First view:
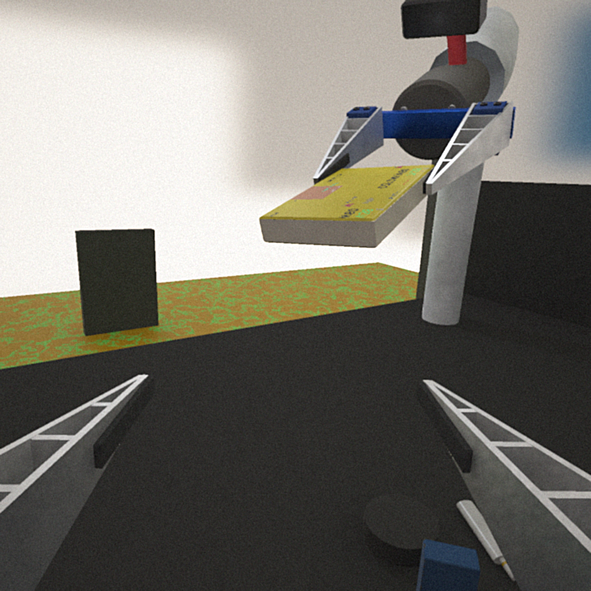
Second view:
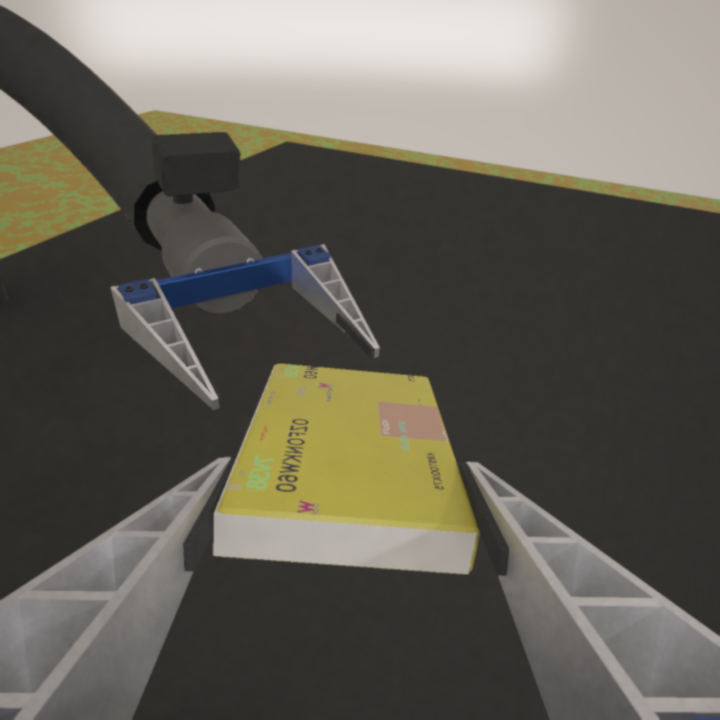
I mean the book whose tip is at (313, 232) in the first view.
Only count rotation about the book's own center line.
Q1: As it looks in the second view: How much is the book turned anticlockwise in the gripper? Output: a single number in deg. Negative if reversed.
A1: -4.2
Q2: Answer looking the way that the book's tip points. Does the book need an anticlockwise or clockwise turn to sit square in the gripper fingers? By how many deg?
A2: anticlockwise, 4.2°
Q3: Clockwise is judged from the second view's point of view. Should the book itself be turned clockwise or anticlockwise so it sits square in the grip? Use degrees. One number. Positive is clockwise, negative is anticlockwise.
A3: -4.2
